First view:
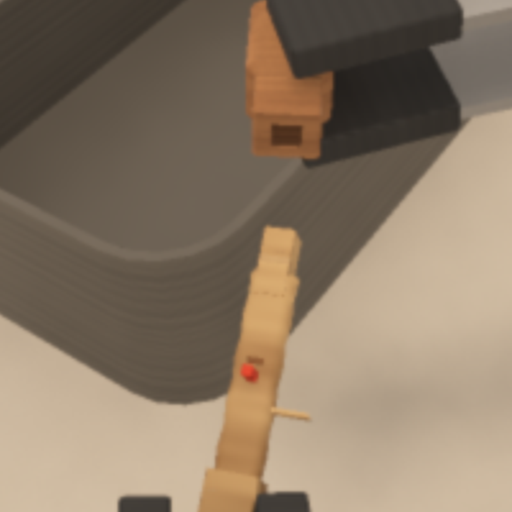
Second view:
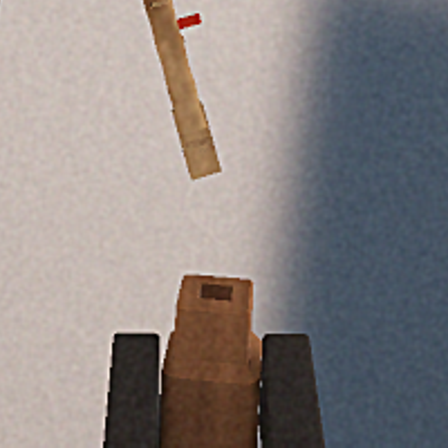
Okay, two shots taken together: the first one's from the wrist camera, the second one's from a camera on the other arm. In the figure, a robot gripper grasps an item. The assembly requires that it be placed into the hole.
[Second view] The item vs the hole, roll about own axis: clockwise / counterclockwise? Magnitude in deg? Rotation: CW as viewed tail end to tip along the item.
Counterclockwise, 11°
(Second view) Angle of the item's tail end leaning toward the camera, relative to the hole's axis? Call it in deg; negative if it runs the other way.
-10
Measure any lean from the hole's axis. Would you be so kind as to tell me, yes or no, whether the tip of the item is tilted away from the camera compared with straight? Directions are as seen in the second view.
No
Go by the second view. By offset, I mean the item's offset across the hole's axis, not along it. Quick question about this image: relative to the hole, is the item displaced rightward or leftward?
It's displaced leftward.
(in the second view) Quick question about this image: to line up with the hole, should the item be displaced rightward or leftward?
It should be displaced rightward.
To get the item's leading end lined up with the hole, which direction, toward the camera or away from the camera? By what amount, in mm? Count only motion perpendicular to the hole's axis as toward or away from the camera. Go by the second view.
Away, 0.1 mm
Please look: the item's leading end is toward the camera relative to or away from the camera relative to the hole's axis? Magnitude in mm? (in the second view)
Toward, 0.1 mm
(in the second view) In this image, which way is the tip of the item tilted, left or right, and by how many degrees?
Right, 18 degrees
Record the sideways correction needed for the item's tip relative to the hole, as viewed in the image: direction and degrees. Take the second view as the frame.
Left, 18°
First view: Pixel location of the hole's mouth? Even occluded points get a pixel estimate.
x=286, y=136
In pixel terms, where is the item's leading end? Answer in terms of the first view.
x=283, y=233
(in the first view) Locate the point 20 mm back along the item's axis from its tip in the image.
x=255, y=382
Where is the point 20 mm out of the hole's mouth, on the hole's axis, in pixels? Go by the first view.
x=280, y=248
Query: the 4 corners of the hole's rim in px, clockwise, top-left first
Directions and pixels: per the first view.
x=271, y=124, x=302, y=126, x=301, y=147, x=270, y=145
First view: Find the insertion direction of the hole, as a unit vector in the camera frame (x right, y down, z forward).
[0.10, -0.68, 0.73]
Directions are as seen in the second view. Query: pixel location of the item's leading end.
x=205, y=173
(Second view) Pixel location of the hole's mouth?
x=215, y=291
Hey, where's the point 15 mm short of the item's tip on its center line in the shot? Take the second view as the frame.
x=174, y=62
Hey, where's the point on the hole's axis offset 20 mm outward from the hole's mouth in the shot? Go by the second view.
x=221, y=144
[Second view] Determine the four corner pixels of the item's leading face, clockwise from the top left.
x=189, y=175, x=218, y=167, x=221, y=171, x=191, y=180
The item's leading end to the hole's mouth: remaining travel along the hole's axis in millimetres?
16.0 mm
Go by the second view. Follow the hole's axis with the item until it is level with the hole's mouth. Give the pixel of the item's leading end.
x=200, y=291
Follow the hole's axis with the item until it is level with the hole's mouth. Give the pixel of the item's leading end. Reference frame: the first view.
x=287, y=145
